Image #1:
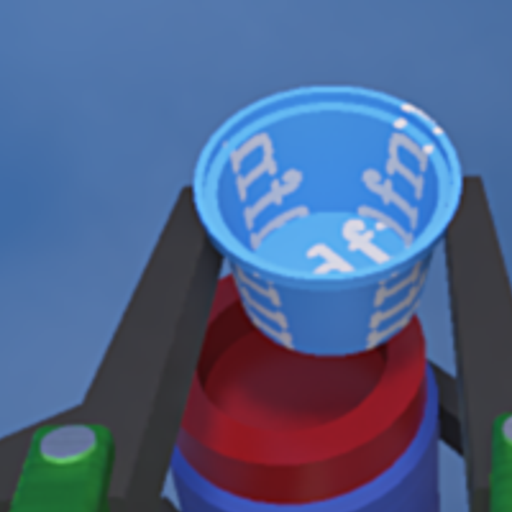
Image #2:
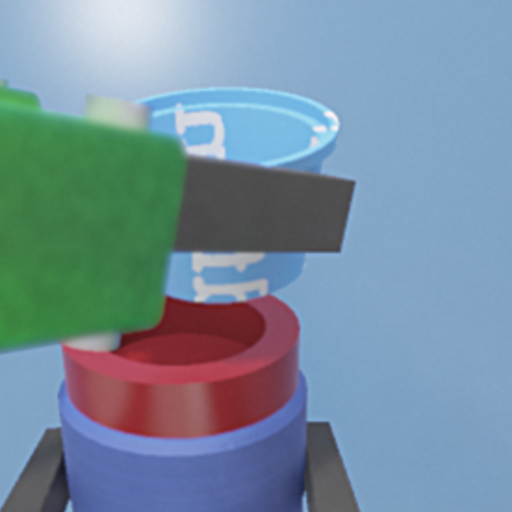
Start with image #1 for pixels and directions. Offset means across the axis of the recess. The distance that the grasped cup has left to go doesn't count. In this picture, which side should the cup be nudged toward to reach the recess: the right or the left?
It should be nudged toward the left.
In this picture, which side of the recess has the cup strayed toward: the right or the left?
It has strayed toward the right.
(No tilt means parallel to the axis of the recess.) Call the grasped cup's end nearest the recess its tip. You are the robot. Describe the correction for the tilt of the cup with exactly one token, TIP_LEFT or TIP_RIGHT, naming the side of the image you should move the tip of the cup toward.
TIP_RIGHT
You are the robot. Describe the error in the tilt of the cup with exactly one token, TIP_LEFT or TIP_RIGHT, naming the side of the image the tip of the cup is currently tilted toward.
TIP_LEFT
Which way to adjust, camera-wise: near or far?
Near.
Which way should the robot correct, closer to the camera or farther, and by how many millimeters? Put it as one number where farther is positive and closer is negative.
-2 mm
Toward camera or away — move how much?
2 mm toward the camera.
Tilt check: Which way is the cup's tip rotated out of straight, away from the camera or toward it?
The tip is rotated 5.3° away from the camera.
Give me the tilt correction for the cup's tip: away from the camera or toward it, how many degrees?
Toward the camera, 5.3°
